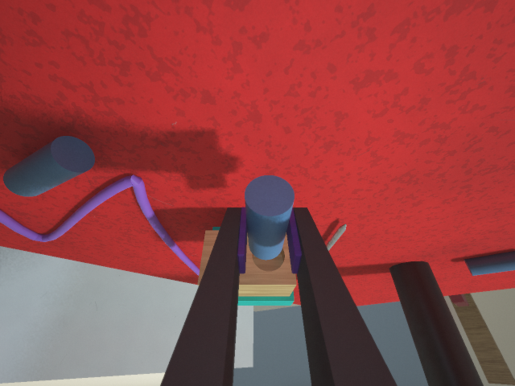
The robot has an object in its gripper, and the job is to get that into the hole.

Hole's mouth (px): (268, 254)
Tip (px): (265, 242)
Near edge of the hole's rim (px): (266, 271)
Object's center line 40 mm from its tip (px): (269, 200)
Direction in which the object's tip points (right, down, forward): [0.00, 0.58, 0.82]
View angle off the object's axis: 22.6 degrees
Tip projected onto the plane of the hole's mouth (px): (264, 258)
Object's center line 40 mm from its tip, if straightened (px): (269, 200)
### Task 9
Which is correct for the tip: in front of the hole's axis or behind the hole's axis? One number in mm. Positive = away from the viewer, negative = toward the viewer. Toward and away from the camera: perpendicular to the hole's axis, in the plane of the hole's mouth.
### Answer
-2.8
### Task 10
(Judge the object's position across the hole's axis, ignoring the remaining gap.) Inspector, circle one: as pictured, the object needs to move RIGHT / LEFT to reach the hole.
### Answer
Right
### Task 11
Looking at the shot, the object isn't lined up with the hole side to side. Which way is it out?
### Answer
Left
